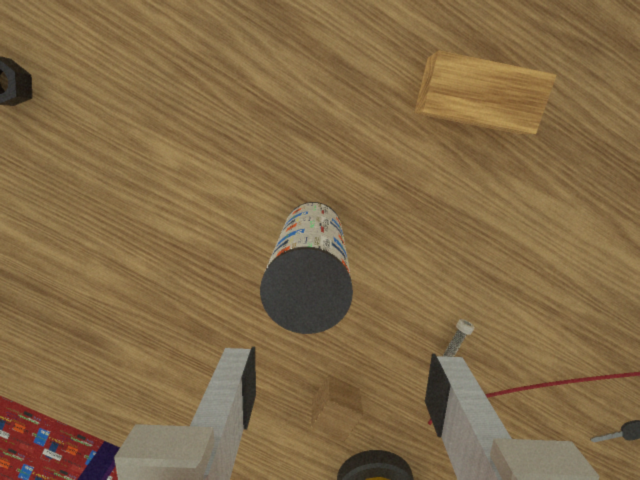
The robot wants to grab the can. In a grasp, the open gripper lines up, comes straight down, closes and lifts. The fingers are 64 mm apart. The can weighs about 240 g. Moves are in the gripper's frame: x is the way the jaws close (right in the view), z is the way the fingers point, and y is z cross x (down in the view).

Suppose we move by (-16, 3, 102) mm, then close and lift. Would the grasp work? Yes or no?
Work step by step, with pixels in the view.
Open fingertips: (261, 270) and (359, 274)
Their height above the table: 104 mm
Way in: clear.
The fingers overlap it by 30 mm from their tips.
Width at the pads: 52 mm
Once gripped, the pads press on it head-on.
Weight: about 240 g
Center of mass: (310, 253), 1 mm horizontally from the middle of where it's gripped
The pads can hold that.
Answer: Yes

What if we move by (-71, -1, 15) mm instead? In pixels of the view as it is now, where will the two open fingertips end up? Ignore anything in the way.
(88, 338) and (244, 344)

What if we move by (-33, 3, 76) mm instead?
(224, 287) and (334, 292)

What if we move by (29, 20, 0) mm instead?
(330, 417) and (494, 423)
